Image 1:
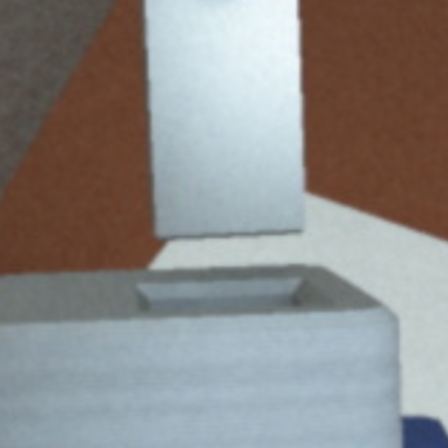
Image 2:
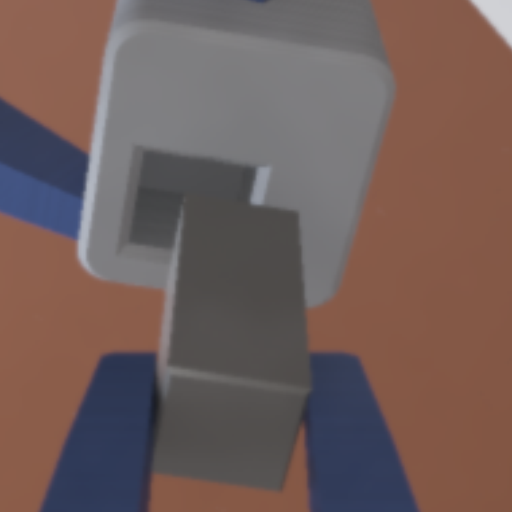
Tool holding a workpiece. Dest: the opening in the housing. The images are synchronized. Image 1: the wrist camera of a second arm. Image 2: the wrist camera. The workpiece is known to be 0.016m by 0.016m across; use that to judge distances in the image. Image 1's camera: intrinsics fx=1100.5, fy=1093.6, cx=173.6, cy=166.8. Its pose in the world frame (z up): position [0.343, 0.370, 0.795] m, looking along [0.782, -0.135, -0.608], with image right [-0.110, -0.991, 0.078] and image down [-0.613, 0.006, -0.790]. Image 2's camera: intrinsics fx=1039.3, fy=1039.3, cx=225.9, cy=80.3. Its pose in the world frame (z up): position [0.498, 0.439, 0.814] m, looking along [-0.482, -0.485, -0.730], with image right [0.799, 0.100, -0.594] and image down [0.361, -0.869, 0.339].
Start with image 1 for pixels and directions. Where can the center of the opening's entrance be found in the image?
(227, 293)
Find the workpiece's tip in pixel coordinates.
(223, 230)
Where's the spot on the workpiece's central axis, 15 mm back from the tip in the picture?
(218, 99)
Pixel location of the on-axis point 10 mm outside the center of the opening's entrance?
(225, 202)
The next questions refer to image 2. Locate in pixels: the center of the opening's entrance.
(191, 212)
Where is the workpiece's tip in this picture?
(231, 246)
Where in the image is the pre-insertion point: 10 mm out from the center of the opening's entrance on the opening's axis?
(189, 253)
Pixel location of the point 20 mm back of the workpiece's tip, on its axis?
(228, 340)
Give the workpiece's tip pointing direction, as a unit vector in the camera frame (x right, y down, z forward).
[0.02, -0.45, 0.90]
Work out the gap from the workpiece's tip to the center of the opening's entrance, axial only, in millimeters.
6.4
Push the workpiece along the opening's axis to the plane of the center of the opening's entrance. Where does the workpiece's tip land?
(231, 220)
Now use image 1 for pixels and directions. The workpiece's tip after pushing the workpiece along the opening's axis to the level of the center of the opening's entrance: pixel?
(225, 285)
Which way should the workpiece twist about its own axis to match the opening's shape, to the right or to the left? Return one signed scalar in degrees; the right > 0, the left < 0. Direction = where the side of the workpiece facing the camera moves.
0.1
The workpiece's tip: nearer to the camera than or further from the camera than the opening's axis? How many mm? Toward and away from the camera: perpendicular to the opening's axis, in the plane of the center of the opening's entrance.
6.0 mm further
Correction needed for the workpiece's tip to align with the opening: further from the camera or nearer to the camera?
nearer
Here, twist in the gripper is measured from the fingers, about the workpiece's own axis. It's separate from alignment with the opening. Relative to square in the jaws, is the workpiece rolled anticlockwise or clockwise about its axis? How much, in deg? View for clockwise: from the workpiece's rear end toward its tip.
10.3 deg clockwise
